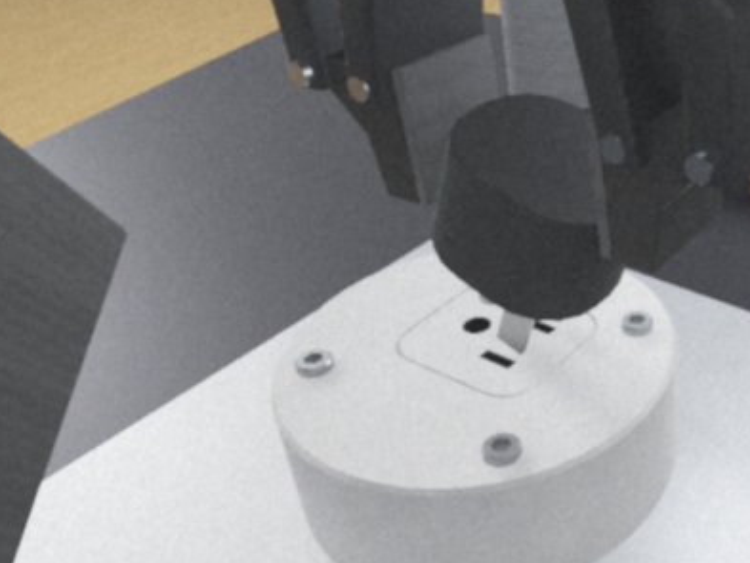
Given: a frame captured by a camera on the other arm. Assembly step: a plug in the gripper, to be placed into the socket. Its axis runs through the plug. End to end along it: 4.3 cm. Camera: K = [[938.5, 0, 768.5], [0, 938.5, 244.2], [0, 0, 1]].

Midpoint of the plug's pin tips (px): (511, 314)
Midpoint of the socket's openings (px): (499, 334)
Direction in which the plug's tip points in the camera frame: [-0.36, 0.70, 0.62]
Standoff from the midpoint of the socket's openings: 3.8 mm
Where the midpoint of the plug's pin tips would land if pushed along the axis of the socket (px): (513, 329)
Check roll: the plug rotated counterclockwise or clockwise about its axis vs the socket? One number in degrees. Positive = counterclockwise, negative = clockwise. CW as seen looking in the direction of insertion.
0.0
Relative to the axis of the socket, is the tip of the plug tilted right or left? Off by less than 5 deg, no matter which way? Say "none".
Left
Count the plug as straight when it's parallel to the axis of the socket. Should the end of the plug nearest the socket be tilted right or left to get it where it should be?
right
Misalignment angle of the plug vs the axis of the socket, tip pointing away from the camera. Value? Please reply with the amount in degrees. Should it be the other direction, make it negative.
13.9
